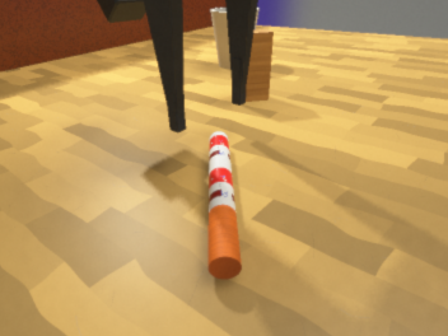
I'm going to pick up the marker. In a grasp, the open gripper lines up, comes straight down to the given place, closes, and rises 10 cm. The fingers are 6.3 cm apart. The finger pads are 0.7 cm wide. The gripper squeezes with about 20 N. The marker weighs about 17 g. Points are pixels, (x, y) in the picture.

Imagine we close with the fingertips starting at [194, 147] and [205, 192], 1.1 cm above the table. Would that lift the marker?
No.
